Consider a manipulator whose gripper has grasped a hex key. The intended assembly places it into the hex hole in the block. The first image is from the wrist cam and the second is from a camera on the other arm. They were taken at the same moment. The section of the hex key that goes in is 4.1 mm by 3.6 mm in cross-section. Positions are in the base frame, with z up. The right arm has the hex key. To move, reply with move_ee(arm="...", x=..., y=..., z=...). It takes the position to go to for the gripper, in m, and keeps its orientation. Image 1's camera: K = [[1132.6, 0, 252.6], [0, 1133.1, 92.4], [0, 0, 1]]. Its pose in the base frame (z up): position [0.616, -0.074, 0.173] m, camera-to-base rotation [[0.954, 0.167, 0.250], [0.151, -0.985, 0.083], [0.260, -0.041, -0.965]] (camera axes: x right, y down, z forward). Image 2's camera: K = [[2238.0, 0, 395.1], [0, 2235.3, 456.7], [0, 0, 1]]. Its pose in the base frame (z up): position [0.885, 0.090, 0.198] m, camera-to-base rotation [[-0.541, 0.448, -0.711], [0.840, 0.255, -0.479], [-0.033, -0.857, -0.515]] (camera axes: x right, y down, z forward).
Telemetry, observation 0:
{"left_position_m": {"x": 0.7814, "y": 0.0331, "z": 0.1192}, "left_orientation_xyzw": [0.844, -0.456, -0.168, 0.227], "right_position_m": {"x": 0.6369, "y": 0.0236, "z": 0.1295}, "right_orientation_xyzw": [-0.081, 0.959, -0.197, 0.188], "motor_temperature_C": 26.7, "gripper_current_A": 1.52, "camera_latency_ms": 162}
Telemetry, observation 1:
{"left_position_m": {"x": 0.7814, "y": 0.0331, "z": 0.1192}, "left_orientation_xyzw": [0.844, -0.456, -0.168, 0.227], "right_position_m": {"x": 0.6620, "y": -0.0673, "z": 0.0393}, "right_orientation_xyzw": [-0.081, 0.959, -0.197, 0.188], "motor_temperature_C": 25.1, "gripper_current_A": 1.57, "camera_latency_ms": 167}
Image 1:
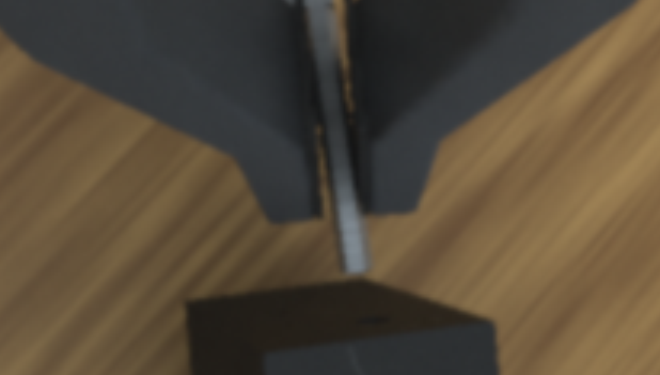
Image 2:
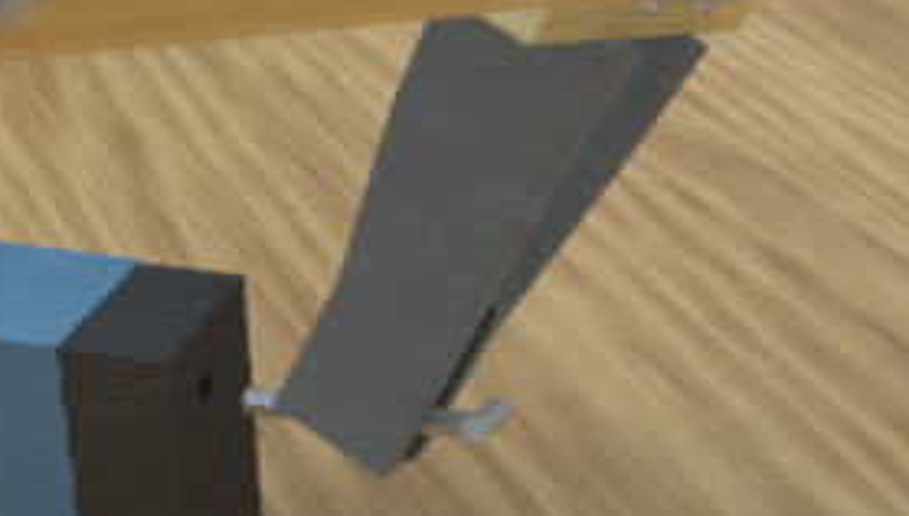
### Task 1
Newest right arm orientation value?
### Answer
[-0.081, 0.959, -0.197, 0.188]
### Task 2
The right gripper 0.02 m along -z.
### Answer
move_ee(arm="right", x=0.6620, y=-0.0673, z=0.0193)
